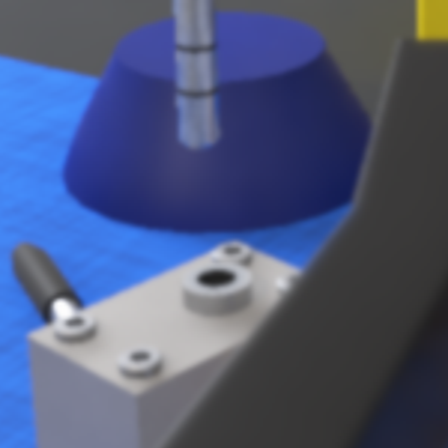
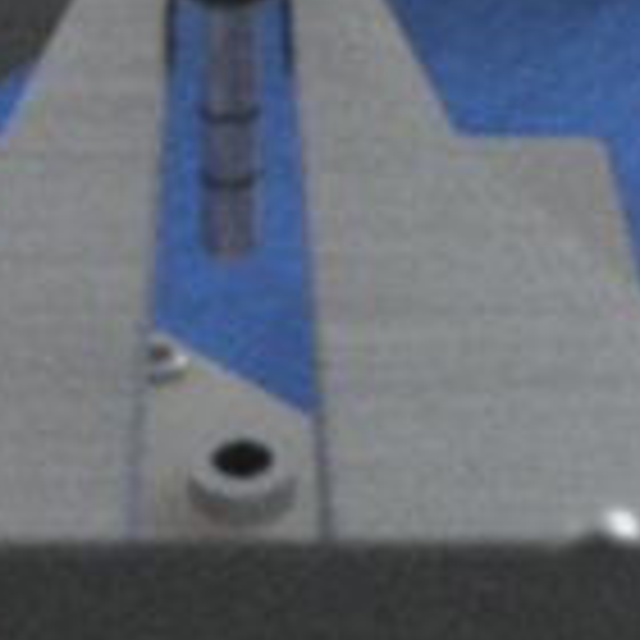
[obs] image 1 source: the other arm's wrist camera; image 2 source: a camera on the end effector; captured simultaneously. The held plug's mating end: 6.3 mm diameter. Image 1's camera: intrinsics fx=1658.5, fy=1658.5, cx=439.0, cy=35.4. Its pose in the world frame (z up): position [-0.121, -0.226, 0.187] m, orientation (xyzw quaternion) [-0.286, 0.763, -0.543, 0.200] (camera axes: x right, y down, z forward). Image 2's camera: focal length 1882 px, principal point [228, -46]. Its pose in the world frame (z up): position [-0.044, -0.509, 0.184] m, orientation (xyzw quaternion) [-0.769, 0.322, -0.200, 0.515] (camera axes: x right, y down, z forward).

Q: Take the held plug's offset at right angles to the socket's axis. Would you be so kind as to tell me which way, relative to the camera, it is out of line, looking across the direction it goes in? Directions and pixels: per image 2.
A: Away from the camera

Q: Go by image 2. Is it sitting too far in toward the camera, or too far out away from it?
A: Too far out away from it

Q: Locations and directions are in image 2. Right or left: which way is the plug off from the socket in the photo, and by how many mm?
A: Left, 0.8 mm

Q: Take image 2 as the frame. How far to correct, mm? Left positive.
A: -0.8 mm
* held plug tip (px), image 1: [199, 143]
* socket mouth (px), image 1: [216, 278]
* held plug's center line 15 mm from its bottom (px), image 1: [196, 55]
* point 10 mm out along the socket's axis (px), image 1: [214, 224]
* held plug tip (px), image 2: [228, 250]
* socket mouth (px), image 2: [242, 459]
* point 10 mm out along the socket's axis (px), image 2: [240, 382]
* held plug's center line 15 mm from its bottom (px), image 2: [228, 122]
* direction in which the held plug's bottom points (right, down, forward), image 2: [0.00, 0.92, 0.40]
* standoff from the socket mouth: 25.1 mm
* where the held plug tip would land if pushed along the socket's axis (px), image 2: [234, 449]
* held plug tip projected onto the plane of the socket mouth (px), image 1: [205, 281]

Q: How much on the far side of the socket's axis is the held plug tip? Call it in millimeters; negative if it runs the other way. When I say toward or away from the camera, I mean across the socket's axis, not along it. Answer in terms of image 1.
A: -0.7
